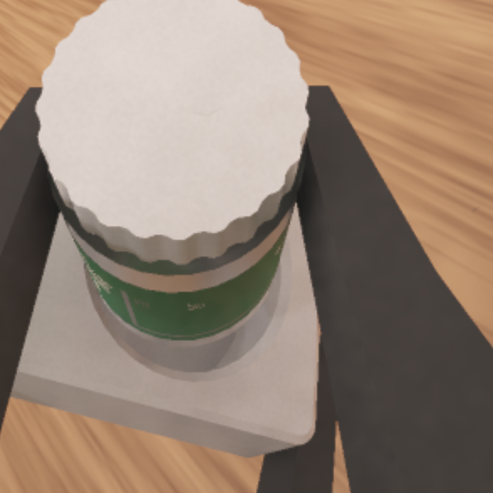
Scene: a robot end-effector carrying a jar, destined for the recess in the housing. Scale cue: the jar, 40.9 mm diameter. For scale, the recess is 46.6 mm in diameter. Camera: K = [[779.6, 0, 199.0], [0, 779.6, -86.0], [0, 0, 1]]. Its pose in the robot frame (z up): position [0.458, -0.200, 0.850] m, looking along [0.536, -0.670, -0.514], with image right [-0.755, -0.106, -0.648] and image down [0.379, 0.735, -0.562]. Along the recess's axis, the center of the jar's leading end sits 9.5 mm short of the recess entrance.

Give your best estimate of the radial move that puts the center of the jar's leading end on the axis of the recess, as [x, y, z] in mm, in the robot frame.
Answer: [-2.4, -1.3, -4.5]
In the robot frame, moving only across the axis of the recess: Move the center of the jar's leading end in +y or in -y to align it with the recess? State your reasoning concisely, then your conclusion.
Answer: Move right ≈ 5.2 mm, along [-0.48, -0.11, -0.87]
Move down in the image ≈ -0.7 mm, along [-0.05, 0.99, -0.10]
y: 5.2 × -0.11 + -0.7 × 0.99 = -1.3 mm
Answer: -y
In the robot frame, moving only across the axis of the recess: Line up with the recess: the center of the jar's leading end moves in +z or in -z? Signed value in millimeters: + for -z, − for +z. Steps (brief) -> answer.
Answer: Move right ≈ 5.2 mm, along [-0.48, -0.11, -0.87]
Move down in the image ≈ -0.7 mm, along [-0.05, 0.99, -0.10]
z: 5.2 × -0.87 + -0.7 × -0.1 = -4.5 mm
Answer: 4.5
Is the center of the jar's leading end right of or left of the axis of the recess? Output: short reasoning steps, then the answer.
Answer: Leading end at x=184, y=242, recess at x=191, y=254
Gap along the axis ≈ 9.5 mm
Pushed straight in, it lands at x=170, y=255
Its miss has a component of 21.8 px left
Scale that way ≈ 4.18 px/mm
Offset = 21.8 / 4.18 = 5.2 mm
Answer: left
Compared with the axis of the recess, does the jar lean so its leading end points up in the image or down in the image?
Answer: up
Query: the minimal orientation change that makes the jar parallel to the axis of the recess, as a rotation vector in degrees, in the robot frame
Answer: [2, -21, 4]
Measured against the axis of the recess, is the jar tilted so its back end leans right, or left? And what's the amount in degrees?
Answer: left, 21°
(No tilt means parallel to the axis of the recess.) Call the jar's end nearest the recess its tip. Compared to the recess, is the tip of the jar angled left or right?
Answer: Right.
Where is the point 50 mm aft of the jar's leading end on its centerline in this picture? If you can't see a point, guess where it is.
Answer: x=177, y=157
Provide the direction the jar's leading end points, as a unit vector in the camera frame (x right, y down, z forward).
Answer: [0.01, 0.61, 0.79]
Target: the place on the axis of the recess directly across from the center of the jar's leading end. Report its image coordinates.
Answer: x=206, y=241
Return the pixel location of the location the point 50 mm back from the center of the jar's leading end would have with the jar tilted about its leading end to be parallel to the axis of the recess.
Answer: x=283, y=154
